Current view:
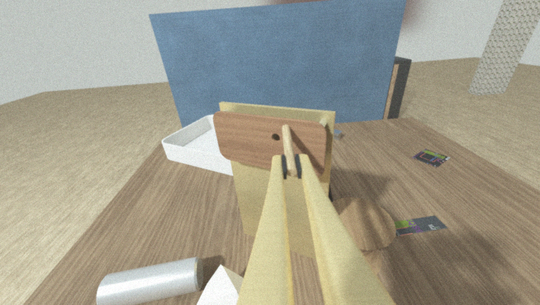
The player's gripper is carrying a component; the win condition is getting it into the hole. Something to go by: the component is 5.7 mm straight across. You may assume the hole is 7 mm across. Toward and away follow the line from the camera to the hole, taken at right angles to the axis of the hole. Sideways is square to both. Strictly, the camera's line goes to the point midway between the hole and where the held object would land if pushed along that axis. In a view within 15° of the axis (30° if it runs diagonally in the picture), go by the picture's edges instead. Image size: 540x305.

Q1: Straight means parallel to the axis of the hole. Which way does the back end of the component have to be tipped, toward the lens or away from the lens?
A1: Away from the lens
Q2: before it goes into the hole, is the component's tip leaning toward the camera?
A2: no
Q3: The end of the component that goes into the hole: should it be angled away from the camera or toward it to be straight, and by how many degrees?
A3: Toward the camera, 15.8°
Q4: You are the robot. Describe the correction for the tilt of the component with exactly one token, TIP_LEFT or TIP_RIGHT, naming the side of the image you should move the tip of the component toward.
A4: TIP_RIGHT
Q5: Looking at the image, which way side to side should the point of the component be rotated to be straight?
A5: Right
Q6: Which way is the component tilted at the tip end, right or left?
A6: Left
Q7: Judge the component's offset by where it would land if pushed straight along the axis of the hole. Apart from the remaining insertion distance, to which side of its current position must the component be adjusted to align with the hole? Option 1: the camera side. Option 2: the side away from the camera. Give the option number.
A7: 2
